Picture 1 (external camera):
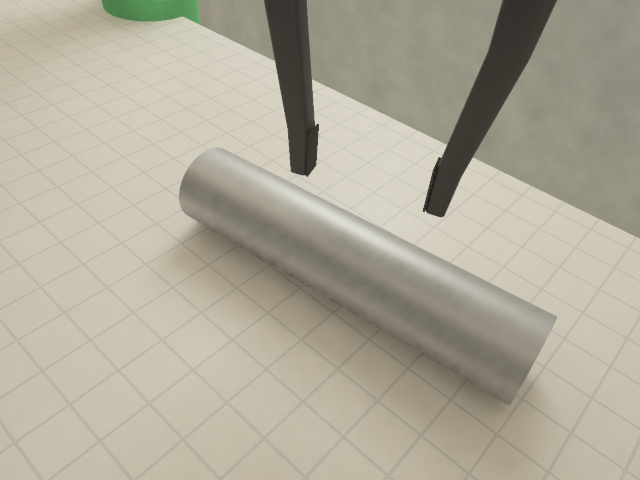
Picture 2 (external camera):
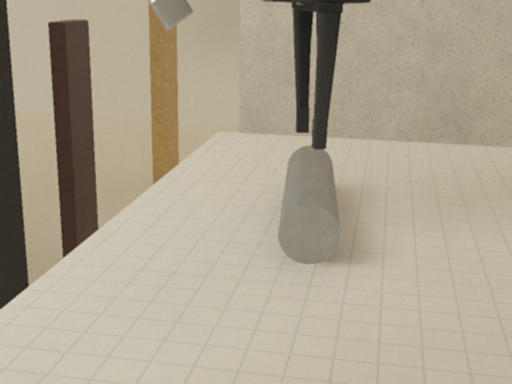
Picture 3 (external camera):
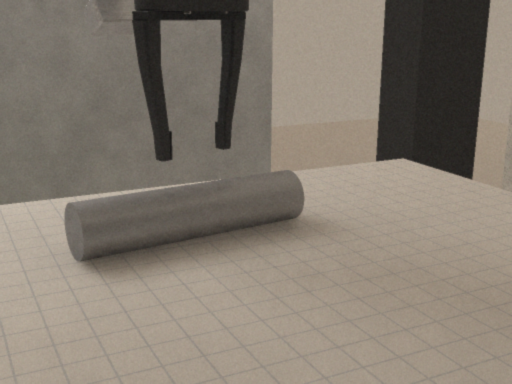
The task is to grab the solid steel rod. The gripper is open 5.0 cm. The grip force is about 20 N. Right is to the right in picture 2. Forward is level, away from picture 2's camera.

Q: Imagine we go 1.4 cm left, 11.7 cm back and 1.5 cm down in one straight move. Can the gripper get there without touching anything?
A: Yes.
